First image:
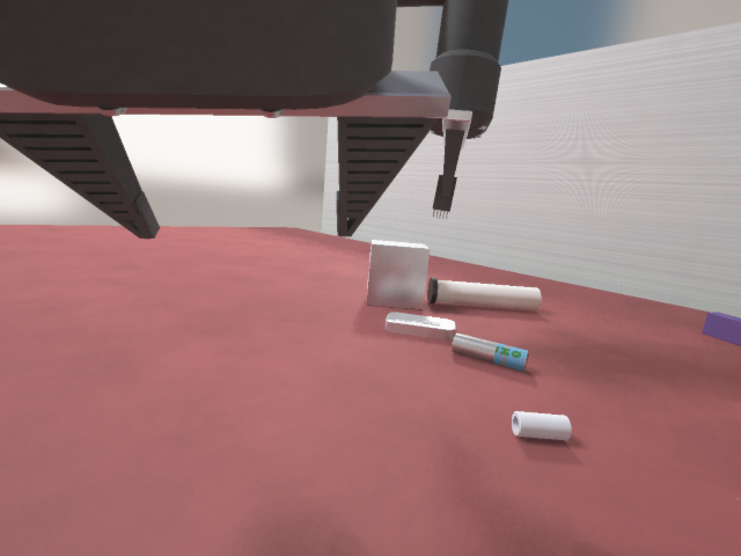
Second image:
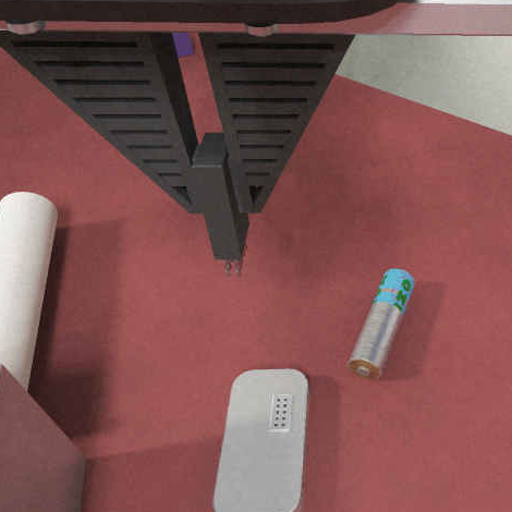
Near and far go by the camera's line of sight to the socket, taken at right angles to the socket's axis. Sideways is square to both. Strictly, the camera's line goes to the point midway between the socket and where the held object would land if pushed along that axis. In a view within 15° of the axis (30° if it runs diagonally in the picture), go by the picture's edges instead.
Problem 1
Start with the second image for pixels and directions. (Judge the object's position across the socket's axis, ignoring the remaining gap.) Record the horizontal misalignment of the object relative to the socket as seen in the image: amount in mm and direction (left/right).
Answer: 1.1 mm left
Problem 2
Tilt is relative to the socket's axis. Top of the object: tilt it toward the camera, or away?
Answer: Toward
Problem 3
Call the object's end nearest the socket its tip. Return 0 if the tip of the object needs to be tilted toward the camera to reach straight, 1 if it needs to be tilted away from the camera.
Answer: 1
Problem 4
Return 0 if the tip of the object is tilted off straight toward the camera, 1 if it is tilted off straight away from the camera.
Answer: 0
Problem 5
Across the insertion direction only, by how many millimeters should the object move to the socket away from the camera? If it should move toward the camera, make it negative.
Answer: +3.7 mm
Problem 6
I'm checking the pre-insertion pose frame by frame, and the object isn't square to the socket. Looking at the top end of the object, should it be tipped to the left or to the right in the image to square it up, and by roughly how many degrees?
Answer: To the left, about 2°
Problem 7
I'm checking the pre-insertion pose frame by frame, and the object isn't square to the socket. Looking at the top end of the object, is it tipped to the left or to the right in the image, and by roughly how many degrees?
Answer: To the right, about 2°
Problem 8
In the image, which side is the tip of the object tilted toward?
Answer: Left
